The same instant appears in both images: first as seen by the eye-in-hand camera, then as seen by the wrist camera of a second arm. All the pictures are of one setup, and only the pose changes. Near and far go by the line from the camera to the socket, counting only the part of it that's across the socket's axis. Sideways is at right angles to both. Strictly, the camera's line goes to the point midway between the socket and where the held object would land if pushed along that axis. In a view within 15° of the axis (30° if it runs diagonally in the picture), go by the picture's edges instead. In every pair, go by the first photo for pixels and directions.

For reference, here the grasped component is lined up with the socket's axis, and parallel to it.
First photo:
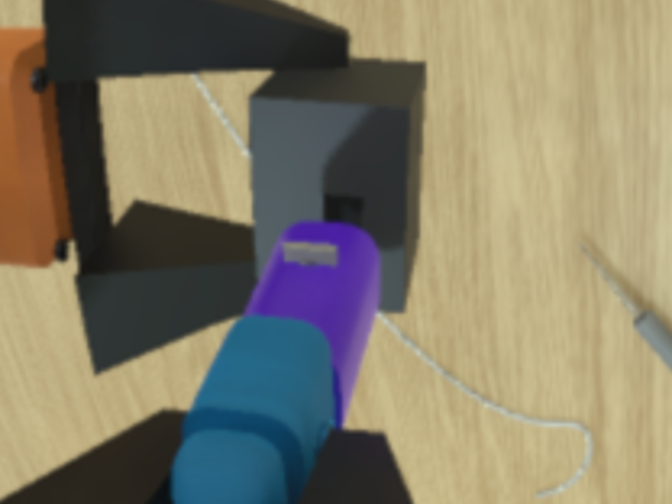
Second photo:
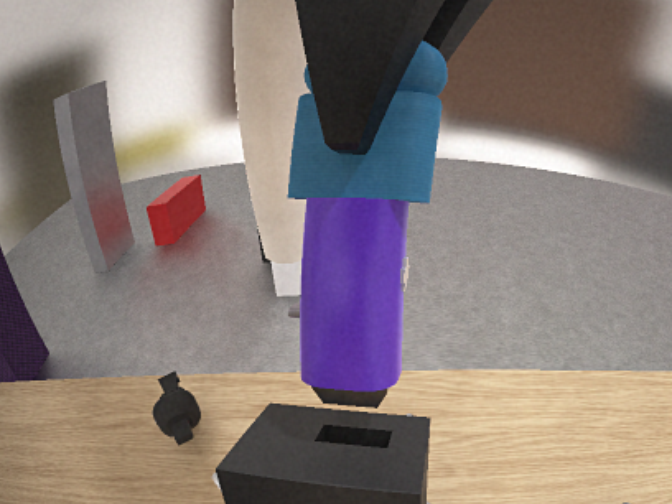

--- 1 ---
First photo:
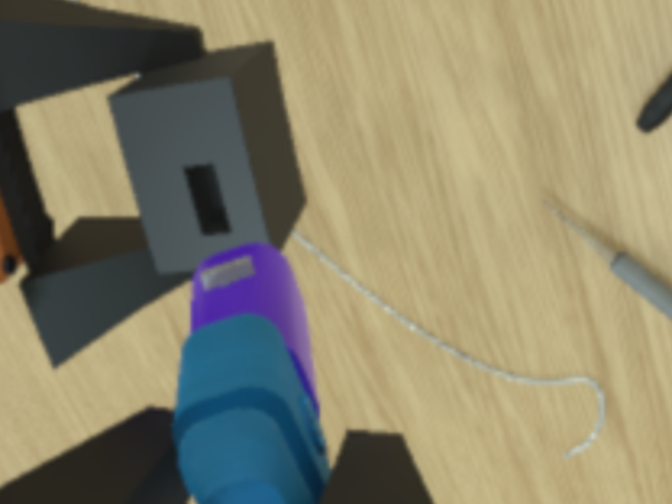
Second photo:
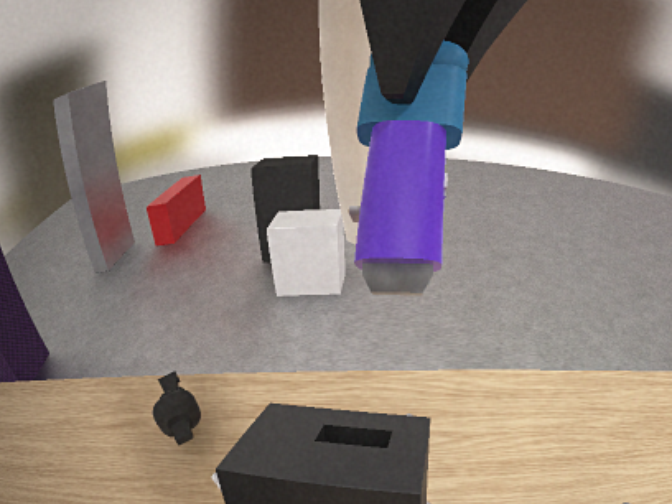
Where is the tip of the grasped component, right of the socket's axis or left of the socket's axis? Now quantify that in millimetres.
14.2 mm right

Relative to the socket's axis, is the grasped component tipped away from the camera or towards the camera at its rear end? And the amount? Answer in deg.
15.6° towards

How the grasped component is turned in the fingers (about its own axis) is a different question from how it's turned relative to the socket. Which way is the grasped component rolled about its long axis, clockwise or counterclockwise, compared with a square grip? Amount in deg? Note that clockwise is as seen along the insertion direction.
17.9° counterclockwise
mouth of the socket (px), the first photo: (207, 200)
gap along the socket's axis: 25.0 mm

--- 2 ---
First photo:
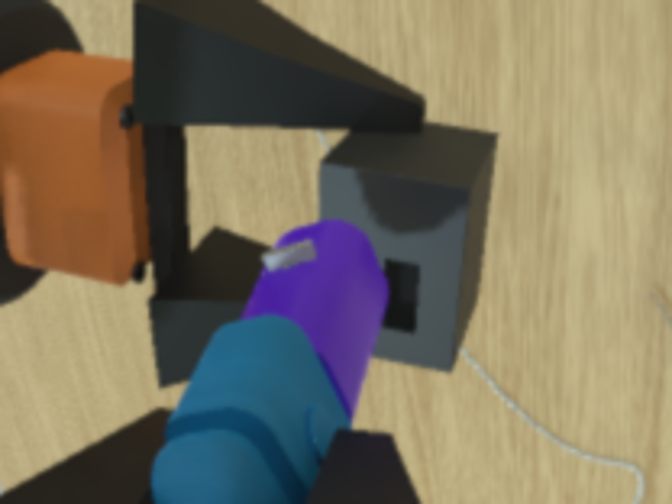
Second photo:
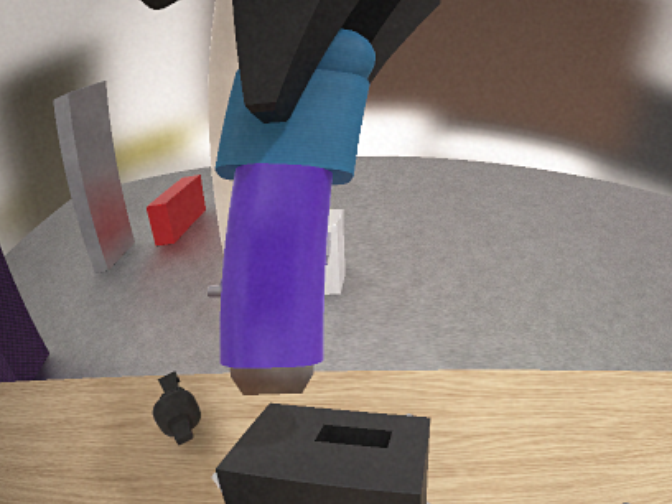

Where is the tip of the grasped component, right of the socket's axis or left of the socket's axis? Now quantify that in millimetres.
12.3 mm left

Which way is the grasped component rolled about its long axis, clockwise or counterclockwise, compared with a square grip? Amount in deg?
20.5° counterclockwise
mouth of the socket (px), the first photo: (400, 297)
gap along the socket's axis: 12.0 mm

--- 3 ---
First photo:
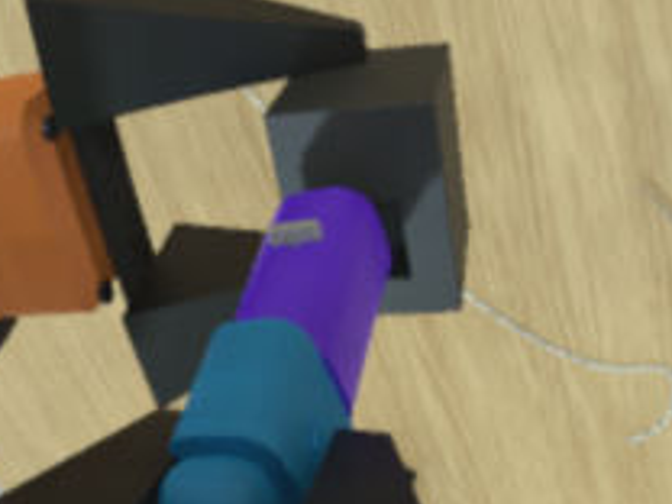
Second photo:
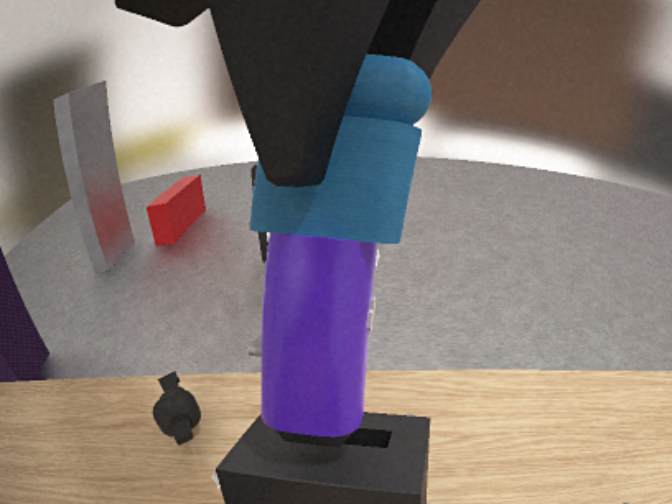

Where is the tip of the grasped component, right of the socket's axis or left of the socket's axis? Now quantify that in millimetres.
7.9 mm left

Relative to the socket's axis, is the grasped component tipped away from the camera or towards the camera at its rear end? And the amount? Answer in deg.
5.0° away

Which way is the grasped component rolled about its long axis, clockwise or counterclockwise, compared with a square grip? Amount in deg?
15.3° counterclockwise
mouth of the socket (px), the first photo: (386, 242)
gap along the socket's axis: 2.5 mm

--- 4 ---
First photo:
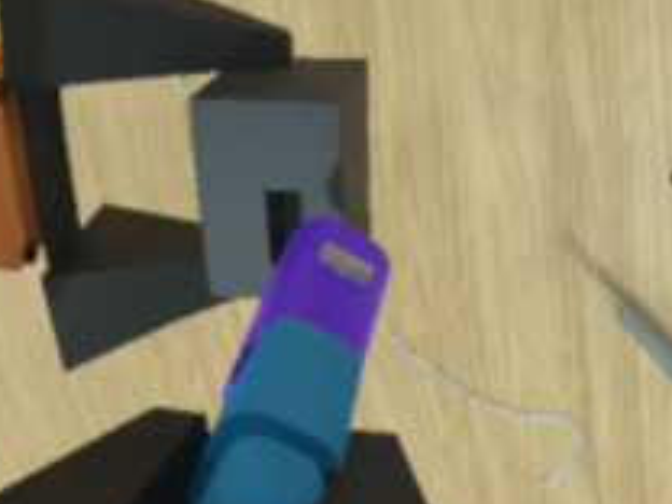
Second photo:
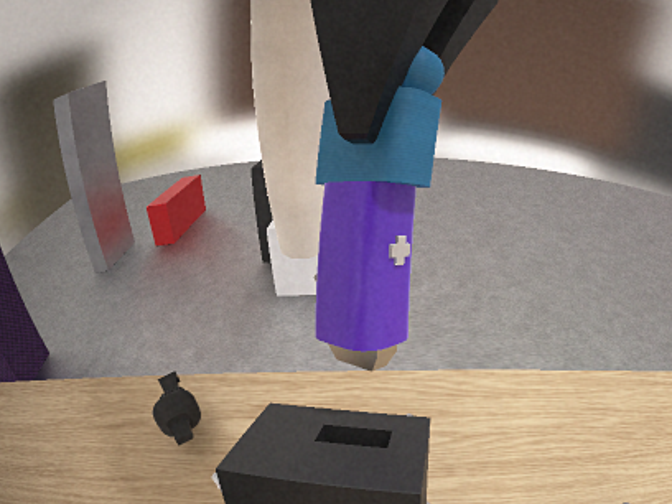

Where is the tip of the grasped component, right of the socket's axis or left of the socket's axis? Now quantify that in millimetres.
9.7 mm right

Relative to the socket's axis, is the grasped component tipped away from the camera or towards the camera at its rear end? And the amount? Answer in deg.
0.0°

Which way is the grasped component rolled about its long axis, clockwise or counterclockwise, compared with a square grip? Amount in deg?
28.0° clockwise
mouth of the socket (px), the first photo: (285, 229)
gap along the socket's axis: 10.8 mm

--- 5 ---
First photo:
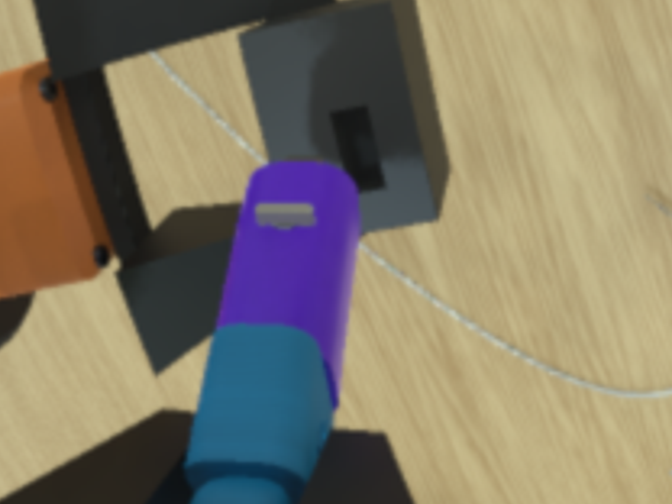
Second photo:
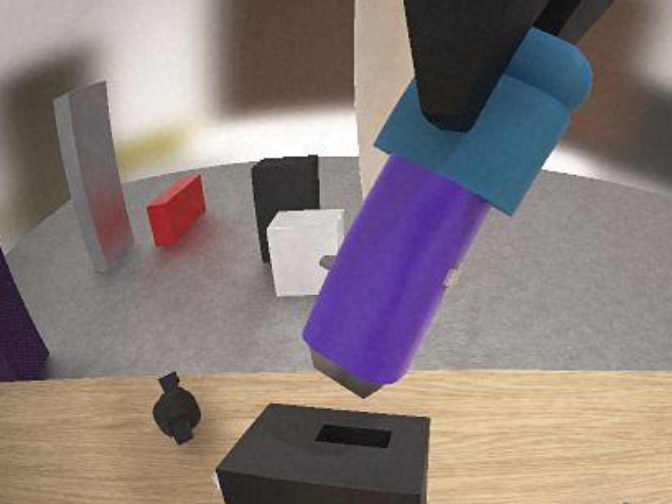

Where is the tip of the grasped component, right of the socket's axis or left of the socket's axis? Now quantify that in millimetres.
4.9 mm left

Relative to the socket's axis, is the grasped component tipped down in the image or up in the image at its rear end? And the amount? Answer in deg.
22.3° down

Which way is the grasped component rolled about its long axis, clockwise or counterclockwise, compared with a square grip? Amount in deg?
1.1° counterclockwise
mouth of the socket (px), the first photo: (358, 150)
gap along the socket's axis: 13.9 mm
